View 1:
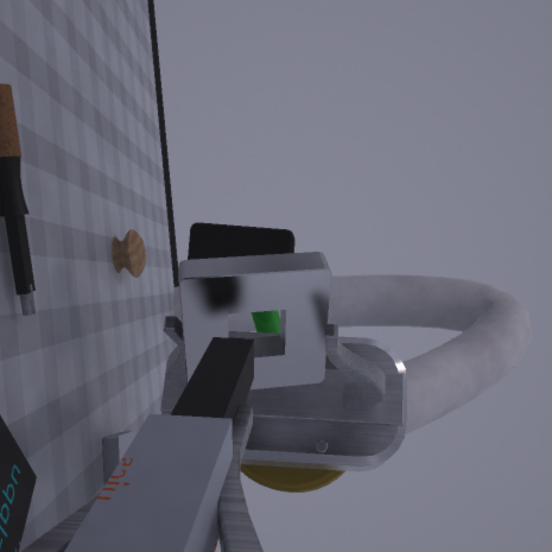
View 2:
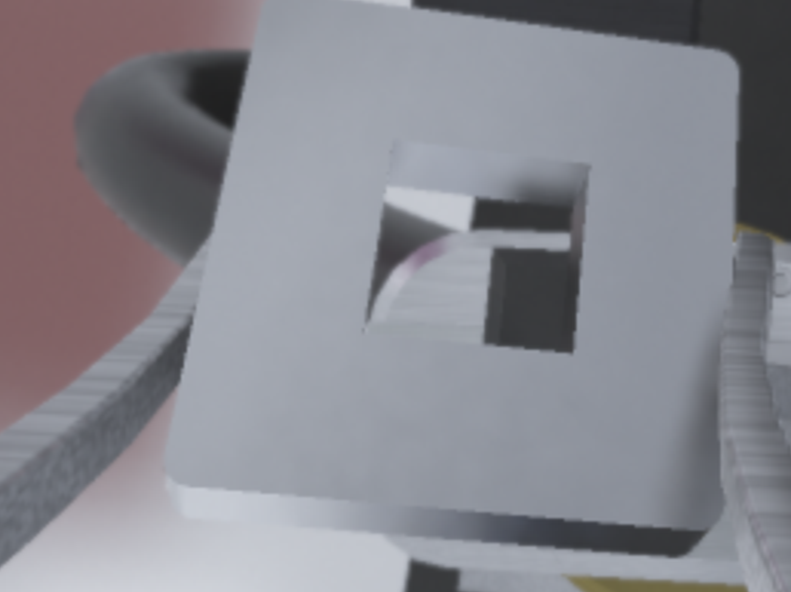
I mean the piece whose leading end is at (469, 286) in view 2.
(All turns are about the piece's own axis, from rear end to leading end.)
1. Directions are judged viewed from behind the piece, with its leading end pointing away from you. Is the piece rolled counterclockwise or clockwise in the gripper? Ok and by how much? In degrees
Counterclockwise, 2.1°
